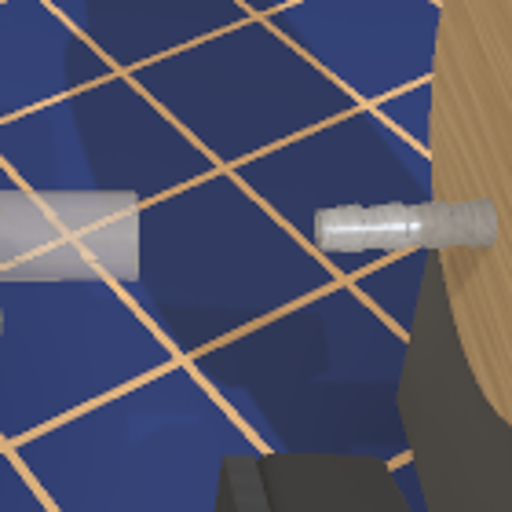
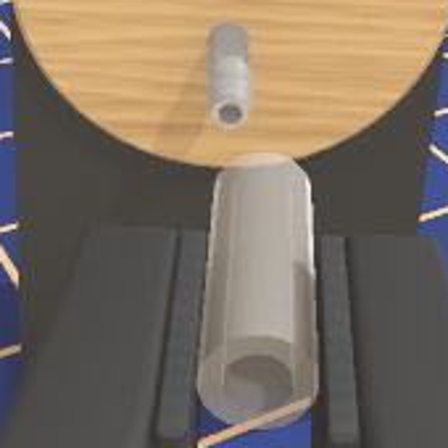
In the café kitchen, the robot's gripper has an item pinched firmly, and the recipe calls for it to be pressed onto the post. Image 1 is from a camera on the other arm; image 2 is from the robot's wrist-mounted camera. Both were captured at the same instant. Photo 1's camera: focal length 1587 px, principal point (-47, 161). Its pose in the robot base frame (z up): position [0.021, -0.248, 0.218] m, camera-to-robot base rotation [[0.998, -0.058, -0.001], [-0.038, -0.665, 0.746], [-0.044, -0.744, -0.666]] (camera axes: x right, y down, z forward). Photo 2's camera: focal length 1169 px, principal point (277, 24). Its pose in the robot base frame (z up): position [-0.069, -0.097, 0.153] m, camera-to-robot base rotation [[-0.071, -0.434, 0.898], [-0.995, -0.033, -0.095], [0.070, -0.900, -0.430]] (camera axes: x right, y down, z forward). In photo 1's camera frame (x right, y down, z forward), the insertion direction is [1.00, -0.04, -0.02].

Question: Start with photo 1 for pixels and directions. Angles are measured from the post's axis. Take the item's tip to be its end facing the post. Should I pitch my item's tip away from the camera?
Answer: Yes.
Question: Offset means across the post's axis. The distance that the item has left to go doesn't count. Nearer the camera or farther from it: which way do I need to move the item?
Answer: Farther from it.
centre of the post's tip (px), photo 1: (318, 230)
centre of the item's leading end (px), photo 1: (136, 235)
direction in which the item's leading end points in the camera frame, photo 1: [1.00, -0.01, -0.06]
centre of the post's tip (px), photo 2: (230, 113)
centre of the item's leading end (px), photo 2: (262, 191)
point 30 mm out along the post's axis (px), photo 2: (233, 250)
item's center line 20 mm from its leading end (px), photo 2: (259, 304)
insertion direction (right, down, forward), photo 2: [-0.05, -0.43, 0.90]
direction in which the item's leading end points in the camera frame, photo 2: [0.00, -0.43, 0.90]
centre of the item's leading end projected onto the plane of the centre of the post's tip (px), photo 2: (255, 91)
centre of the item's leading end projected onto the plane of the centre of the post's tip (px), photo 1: (326, 227)
